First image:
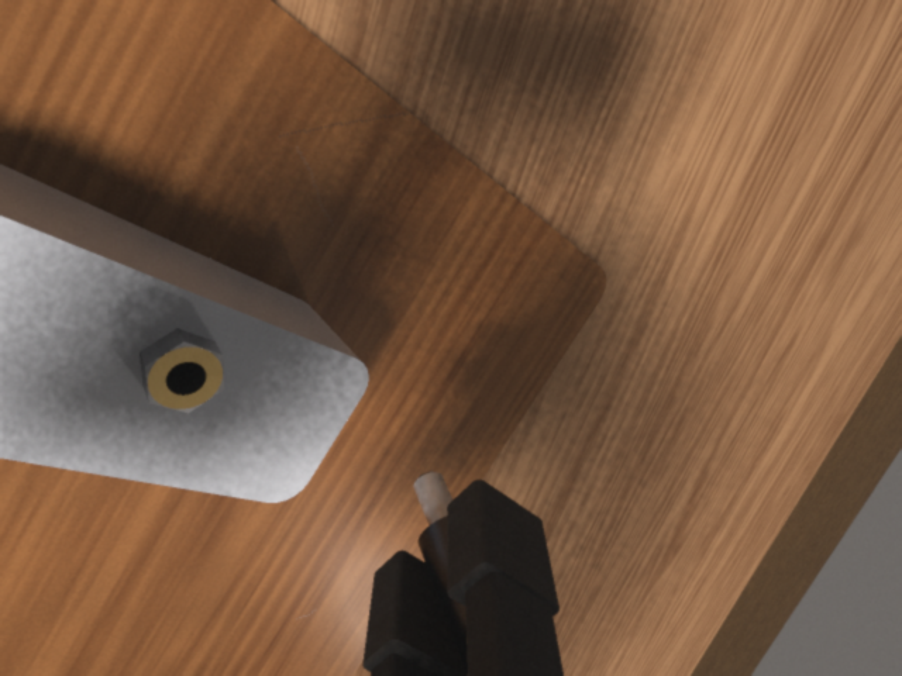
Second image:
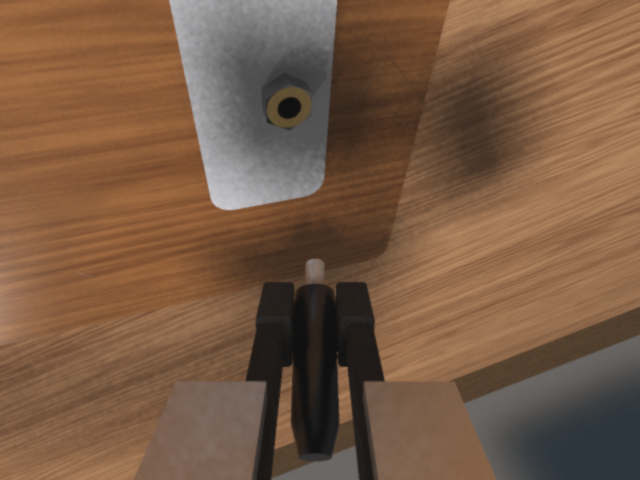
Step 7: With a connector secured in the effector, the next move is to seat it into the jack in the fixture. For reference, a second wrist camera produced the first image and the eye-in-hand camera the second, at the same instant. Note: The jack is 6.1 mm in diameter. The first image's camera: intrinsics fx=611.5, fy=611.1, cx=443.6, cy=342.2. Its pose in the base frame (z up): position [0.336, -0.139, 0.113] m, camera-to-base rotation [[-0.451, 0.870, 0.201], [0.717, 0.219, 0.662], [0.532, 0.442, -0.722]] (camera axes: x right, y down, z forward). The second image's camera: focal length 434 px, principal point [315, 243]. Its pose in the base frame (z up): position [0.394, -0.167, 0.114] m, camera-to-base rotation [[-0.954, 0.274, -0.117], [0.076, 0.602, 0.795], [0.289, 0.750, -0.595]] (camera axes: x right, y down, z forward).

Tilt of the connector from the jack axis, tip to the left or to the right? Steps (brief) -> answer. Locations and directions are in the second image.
Tip at [315, 262]
50 mm back along its center line: [315, 447]
If it were straight, that would be at [380, 437]
The difference has a component of 63.2 px to the left
At about 4.53 px/mm, that's 63.2 / 4.53 = 14.0 mm
Its tail end leans asin(14.0 / 50) = 16° that way, so its tip points to the right
Answer: right

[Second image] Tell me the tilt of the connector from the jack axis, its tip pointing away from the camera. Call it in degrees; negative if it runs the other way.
4

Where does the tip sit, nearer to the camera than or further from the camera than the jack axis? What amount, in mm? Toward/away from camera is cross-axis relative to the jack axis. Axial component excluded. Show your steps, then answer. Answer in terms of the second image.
The second image: tip at [315, 262], jack at [289, 108]
The first image: tip at [426, 478], jack at [186, 378]
Let g be the gap along the axis, d the offset away from the second image's camera, and s the offset to the right in the second image
s ≈ -8.9 mm
In the second image it looks 41.7 mm out along the axis: 0.59 g + 0.8 d + 0.05 s = 41.7
In the first image it looks 29.2 mm across the axis (right is positive): 0.86 d + 0.51 s = 29.2
Solving: g = 18.2 mm, d = 39.2 mm
Answer: 39.2 mm further

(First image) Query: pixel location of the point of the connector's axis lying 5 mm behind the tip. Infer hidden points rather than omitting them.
[436, 501]

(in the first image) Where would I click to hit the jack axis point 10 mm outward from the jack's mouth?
[202, 411]

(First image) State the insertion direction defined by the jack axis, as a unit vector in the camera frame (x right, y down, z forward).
[-0.53, -0.44, 0.72]

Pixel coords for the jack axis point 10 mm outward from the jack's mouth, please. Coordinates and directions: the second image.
[300, 132]

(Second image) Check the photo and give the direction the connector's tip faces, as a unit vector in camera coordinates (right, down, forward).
[0.00, -0.78, 0.62]

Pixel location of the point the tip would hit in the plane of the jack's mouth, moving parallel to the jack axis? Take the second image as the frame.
[298, 217]

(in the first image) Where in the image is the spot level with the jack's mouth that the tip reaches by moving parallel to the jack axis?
[380, 423]

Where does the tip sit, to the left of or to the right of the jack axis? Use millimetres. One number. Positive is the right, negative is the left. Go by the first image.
22.9
